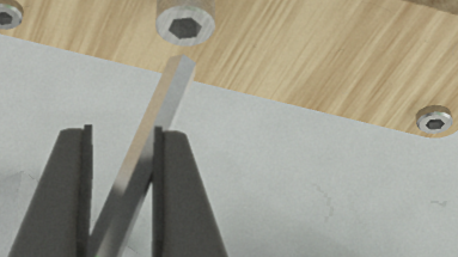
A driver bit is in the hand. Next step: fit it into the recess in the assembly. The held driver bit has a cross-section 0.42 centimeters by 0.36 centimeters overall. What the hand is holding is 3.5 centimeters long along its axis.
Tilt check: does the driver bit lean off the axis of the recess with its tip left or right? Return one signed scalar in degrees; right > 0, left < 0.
14
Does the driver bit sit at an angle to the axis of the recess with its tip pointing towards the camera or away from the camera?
away
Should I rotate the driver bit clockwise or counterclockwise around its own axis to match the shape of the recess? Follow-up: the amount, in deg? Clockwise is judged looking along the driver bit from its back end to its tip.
17° clockwise
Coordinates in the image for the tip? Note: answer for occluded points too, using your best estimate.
(182, 64)
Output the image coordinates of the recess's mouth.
(185, 28)
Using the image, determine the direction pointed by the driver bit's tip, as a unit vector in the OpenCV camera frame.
[0.30, -0.54, 0.79]
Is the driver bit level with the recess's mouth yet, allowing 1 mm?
no
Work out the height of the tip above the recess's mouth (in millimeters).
6.5
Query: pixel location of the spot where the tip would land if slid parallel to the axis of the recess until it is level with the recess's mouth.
(183, 28)
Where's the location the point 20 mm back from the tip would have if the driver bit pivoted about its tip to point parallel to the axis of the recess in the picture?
(179, 195)
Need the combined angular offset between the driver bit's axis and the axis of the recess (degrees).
17
